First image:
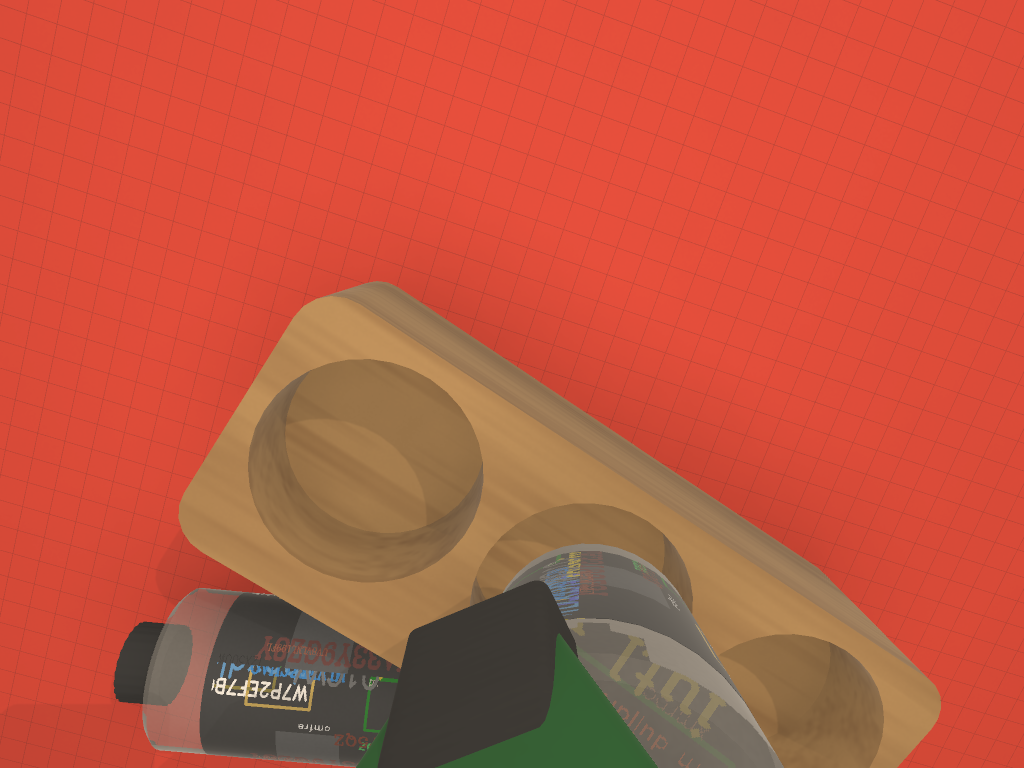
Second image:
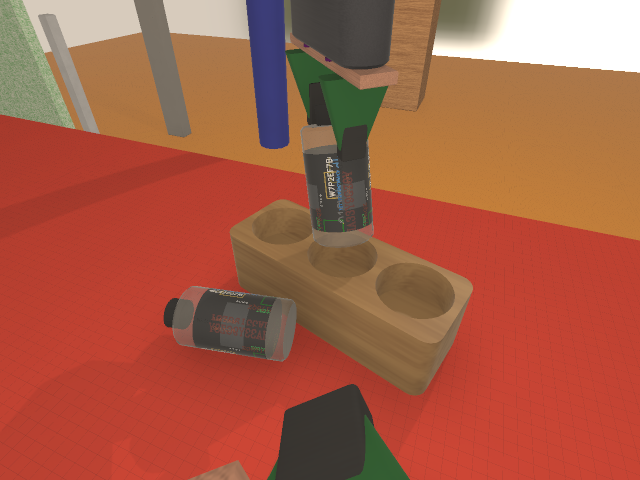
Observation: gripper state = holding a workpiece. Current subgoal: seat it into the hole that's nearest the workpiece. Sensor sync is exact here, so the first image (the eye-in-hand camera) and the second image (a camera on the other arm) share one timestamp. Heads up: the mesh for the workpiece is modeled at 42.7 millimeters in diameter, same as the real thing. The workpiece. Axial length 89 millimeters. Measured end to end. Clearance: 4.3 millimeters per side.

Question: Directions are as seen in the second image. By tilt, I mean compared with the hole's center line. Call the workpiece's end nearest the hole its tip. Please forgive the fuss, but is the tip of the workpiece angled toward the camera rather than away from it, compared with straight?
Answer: Yes
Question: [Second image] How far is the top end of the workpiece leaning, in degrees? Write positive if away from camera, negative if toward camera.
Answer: +16°
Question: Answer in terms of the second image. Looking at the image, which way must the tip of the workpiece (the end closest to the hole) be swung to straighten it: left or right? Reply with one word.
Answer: left
